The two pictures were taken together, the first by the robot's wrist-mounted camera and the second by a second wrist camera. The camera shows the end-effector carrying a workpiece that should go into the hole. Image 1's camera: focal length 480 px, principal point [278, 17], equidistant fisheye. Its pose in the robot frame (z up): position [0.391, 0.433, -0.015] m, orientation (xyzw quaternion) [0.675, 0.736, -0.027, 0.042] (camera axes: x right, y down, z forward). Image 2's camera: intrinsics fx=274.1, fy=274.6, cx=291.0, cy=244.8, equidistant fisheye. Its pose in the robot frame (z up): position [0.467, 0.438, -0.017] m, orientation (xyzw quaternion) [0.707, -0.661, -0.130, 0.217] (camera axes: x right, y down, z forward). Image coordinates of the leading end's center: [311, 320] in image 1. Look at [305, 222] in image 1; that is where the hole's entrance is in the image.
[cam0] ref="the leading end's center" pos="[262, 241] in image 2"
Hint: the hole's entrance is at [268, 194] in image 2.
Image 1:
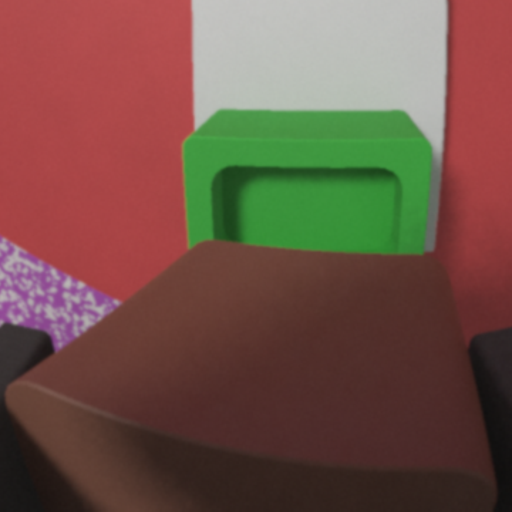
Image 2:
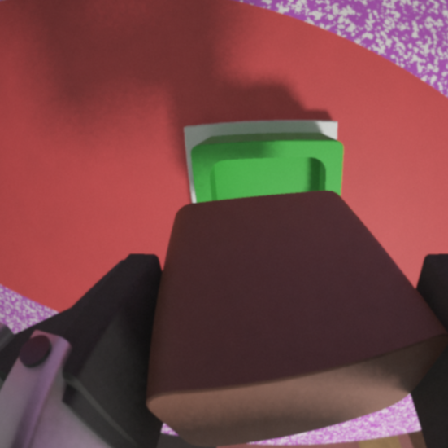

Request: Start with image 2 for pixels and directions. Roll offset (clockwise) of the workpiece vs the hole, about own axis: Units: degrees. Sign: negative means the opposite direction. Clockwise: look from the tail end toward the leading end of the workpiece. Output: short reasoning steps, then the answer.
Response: Across its leading end, its midline runs from [181, 250] to [339, 232]
Matched to the hole, that would run from [181, 250] to [339, 232]
So it's rolled about 0°
Final answer: 0
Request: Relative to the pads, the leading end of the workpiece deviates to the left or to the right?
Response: Left
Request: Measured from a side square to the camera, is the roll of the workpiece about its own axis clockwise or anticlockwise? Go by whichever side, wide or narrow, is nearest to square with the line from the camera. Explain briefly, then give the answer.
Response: Across its leading end, its midline runs from [181, 250] to [339, 232]
Square to the camera, that would run from [185, 261] to [339, 221]
So it's rolled about 10° clockwise
Final answer: Clockwise
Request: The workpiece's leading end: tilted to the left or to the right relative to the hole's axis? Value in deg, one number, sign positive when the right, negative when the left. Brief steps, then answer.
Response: Leading end at [262, 241]
30 mm back along its center line: [291, 348]
If it were straight, that would be at [265, 336]
The difference has a component of 25.6 px to the right
At about 6.57 px/mm, that's 25.6 / 6.57 = 3.9 mm
Its tail end leans asin(3.9 / 30) = 7° that way, so its leading end points to the left
Final answer: -7
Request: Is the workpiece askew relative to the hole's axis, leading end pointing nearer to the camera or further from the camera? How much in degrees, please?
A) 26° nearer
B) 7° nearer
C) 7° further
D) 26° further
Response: B
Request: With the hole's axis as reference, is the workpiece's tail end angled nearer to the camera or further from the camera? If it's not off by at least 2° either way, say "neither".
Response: Further
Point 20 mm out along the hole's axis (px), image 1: [300, 269]
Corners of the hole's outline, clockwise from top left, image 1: [209, 163], [404, 166], [396, 272], [215, 267]
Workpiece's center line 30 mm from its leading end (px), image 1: [257, 455]
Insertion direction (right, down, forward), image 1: [0.10, -0.02, 1.00]
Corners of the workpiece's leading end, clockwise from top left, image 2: [170, 205], [345, 188], [333, 268], [191, 287]
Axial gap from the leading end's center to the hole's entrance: 35.6 mm
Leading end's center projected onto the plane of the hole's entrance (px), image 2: [261, 194]
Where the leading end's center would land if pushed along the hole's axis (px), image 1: [317, 222]
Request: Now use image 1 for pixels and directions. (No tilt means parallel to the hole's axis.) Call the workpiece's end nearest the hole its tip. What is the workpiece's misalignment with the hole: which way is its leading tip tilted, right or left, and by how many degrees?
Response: Right, 8 degrees
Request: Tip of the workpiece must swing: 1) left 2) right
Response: 1
